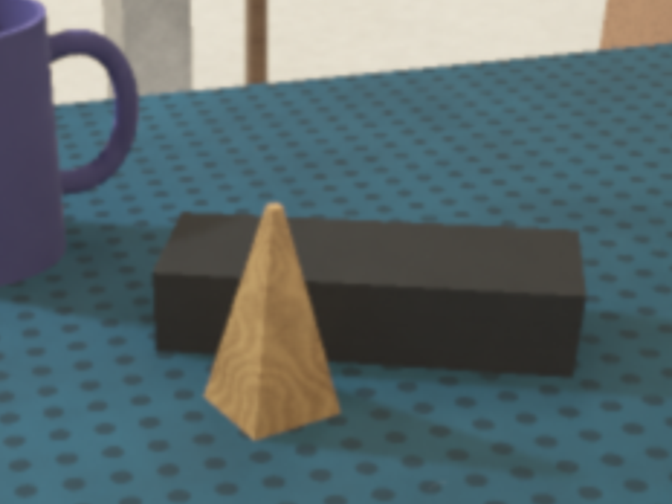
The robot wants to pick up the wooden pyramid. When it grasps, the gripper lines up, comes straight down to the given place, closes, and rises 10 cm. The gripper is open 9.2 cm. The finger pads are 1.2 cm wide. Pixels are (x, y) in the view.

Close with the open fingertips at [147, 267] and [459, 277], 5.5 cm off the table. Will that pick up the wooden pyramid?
No
